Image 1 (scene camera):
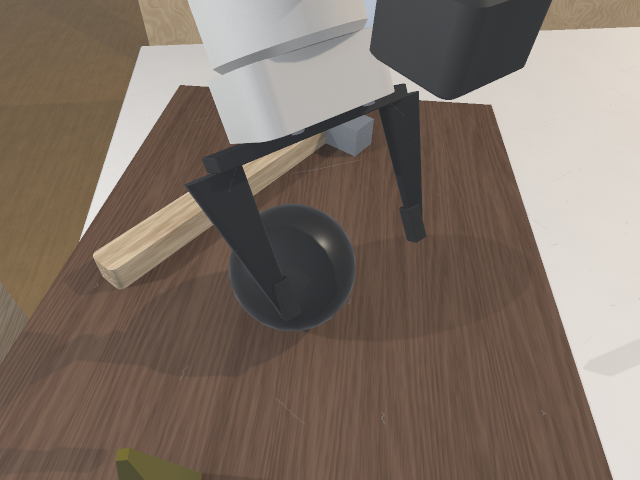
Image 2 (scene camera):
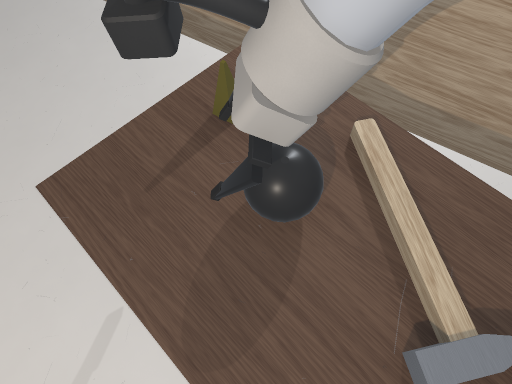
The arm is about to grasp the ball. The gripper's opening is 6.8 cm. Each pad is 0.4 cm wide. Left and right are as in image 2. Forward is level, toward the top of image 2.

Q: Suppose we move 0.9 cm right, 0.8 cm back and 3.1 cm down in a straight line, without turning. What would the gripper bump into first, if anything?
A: Nothing
